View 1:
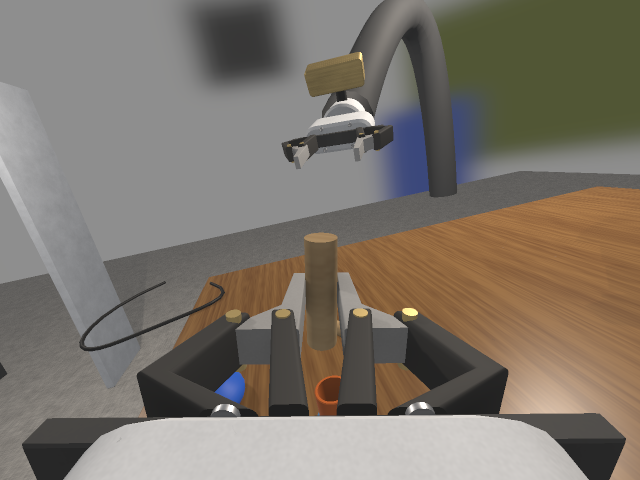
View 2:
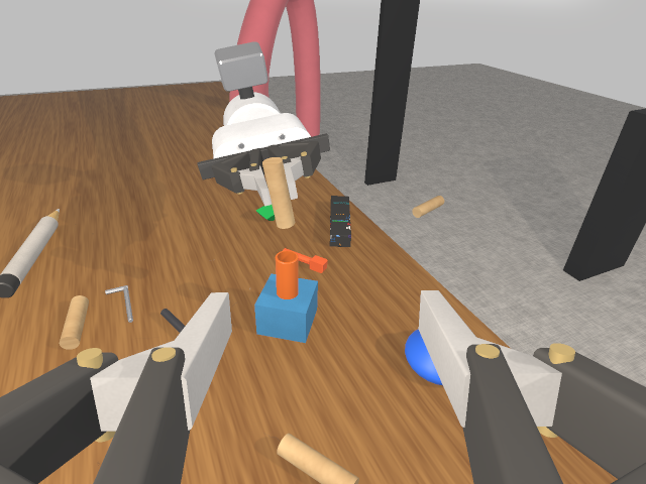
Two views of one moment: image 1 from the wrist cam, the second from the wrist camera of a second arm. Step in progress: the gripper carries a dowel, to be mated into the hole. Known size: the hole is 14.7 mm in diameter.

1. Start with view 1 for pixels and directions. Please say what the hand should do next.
Swing the dowel's tail end 9° left, pivoting on its tip. Shift the dowel 0.001 m to the far side. Then push it straight in.
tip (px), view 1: (321, 340)
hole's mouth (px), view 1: (332, 388)
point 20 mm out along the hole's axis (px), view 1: (325, 355)
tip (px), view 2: (285, 223)
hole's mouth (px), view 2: (286, 256)
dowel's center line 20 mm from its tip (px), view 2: (280, 199)
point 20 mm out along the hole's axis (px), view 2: (286, 234)
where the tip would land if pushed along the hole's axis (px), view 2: (286, 255)
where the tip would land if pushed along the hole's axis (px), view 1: (332, 390)
